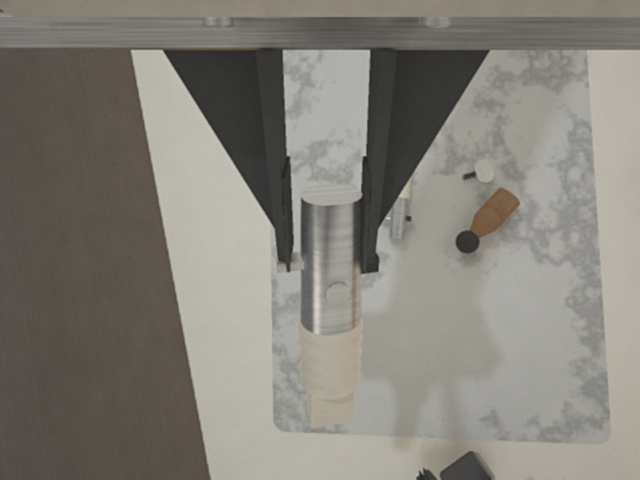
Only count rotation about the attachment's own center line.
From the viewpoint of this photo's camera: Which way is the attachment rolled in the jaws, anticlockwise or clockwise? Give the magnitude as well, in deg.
Anticlockwise, 13°
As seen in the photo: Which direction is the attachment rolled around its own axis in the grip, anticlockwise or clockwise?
Anticlockwise
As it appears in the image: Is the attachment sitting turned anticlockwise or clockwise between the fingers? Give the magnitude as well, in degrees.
Anticlockwise, 13°
